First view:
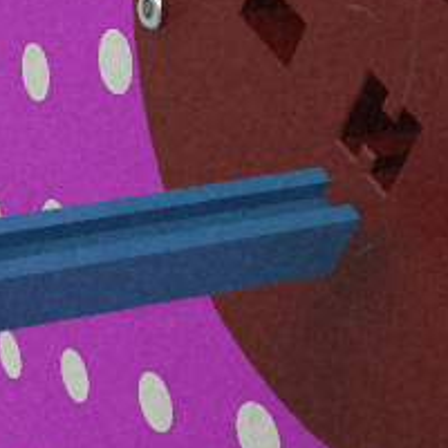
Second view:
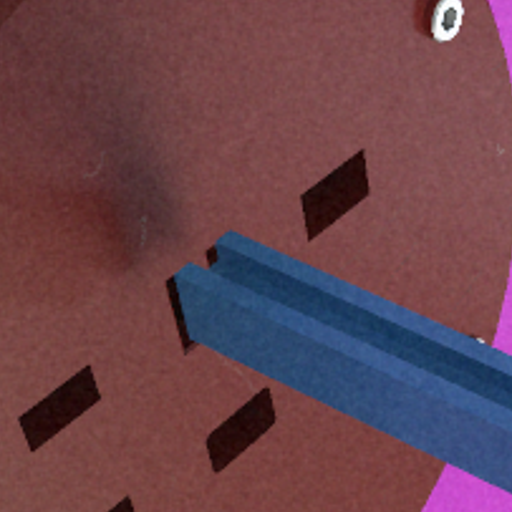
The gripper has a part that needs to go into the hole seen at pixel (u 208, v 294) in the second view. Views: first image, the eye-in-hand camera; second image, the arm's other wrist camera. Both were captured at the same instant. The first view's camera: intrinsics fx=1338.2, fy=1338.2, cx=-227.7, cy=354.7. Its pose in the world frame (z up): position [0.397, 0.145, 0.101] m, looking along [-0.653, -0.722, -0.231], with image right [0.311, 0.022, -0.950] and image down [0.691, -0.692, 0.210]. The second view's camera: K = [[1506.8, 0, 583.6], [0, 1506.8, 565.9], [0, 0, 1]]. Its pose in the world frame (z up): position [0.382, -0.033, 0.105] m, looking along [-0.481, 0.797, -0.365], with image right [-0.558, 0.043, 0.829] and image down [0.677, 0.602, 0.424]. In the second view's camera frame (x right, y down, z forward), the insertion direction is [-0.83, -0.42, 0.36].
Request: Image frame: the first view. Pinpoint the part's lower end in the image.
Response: (325, 220)
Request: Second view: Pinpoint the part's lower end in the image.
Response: (209, 284)
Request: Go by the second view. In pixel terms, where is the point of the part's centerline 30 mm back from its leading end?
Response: (482, 411)
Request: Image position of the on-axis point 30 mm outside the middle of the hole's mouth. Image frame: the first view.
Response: (102, 189)
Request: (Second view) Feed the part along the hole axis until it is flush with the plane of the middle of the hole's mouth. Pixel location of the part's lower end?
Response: (164, 262)
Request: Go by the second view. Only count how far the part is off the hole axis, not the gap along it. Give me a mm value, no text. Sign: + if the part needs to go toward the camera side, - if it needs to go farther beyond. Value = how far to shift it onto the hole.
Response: -7.6
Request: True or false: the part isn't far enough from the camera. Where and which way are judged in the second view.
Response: True
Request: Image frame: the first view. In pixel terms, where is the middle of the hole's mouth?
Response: (376, 134)
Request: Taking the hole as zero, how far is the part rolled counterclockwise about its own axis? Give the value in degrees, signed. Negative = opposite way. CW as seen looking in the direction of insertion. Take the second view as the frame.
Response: 0
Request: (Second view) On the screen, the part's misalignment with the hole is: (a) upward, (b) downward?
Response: (a) upward
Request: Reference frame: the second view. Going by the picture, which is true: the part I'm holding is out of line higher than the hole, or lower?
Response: higher
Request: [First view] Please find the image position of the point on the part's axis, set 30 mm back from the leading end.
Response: (48, 266)
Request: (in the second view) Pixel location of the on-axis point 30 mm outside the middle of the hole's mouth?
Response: (454, 413)
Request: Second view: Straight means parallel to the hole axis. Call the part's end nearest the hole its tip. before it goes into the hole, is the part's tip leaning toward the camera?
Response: yes
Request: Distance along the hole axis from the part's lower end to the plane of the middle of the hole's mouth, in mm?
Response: 5.7 mm
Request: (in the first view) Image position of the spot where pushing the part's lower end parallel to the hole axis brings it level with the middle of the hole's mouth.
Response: (374, 209)
